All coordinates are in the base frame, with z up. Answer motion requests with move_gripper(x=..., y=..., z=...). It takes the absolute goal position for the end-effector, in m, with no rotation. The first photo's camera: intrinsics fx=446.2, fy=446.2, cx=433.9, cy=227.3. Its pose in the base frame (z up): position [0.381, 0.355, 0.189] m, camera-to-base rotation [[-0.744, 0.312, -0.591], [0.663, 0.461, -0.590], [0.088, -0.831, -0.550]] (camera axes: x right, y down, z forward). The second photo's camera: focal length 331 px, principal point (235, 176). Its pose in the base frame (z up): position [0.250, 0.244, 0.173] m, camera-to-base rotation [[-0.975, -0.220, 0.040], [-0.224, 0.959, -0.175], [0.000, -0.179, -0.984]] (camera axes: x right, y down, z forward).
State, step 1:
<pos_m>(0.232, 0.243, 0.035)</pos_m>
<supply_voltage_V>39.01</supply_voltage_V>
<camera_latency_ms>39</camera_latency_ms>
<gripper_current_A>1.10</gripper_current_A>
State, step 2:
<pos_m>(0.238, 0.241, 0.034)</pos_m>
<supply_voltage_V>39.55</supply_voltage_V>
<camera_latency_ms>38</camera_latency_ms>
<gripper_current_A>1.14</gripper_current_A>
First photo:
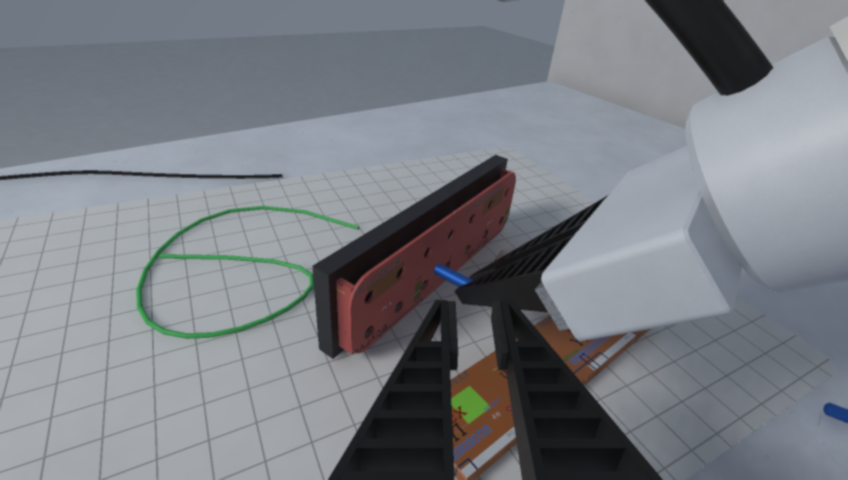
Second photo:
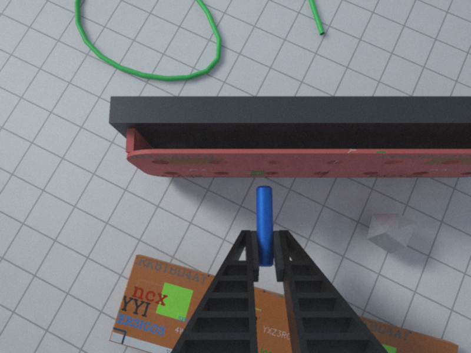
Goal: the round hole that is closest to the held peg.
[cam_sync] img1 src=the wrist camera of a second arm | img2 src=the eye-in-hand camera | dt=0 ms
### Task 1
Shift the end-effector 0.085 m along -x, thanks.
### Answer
move_gripper(x=0.153, y=0.241, z=0.034)
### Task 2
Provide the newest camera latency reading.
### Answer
38 ms
